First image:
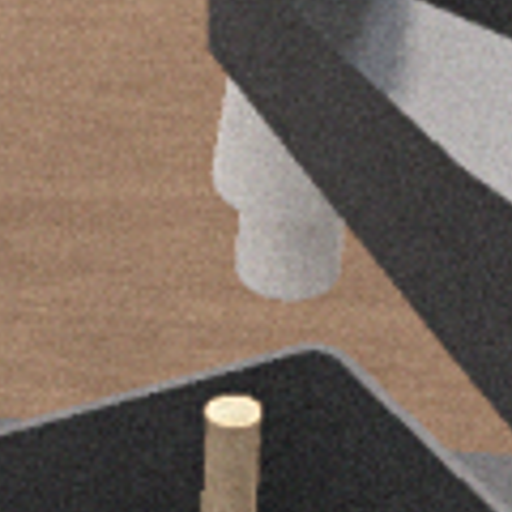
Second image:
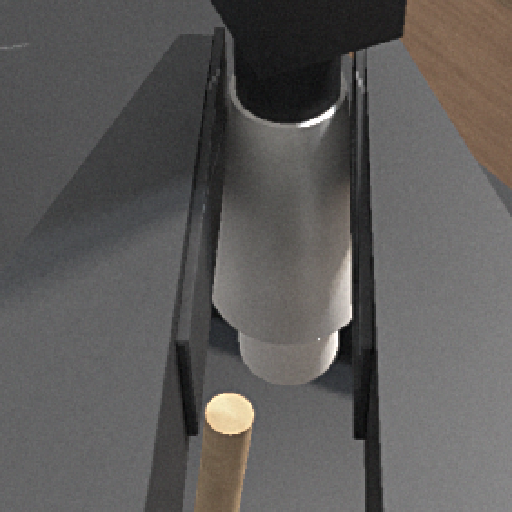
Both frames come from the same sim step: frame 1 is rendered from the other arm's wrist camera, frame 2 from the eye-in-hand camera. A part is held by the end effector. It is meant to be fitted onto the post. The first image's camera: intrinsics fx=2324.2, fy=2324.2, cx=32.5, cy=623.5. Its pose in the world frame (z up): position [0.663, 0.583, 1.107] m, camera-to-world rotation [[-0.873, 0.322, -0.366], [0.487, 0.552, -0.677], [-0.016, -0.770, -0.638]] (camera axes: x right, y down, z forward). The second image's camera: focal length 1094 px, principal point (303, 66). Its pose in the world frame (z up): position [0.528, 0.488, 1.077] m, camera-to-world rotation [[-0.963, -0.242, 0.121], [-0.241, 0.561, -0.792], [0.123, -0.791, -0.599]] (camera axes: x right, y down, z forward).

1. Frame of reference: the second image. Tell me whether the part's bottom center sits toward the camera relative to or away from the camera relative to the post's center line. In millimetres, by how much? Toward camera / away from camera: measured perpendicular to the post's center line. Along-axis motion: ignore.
toward, 1.5 mm
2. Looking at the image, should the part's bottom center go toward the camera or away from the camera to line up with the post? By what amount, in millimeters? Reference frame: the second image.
away, 1.5 mm
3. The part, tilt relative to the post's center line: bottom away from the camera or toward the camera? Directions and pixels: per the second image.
away
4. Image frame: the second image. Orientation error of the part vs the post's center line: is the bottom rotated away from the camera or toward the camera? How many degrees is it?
away, 6 degrees
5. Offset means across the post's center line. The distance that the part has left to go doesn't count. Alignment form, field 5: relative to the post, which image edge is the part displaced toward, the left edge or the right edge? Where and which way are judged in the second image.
Right edge
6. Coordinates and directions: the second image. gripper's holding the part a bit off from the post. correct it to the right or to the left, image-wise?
to the left
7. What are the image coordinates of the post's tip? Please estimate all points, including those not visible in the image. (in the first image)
(233, 411)
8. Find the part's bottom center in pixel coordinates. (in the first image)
(288, 268)
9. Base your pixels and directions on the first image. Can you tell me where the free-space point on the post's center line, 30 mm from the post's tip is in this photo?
(245, 167)
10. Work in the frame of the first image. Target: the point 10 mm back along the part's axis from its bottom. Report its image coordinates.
(293, 192)
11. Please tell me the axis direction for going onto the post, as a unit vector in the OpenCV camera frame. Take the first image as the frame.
[0.02, 0.77, 0.64]
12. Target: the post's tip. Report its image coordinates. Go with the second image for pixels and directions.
(229, 413)
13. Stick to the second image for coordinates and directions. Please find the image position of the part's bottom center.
(288, 343)
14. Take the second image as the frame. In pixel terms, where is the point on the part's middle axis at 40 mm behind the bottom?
(288, 87)
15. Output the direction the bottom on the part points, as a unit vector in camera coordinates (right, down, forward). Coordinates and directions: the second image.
[-0.01, 0.74, 0.67]
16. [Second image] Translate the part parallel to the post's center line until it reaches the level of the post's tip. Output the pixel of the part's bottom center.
(272, 431)
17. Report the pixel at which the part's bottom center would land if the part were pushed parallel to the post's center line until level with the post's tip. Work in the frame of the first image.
(280, 399)
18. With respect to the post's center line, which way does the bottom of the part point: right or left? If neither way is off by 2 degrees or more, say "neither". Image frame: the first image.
neither
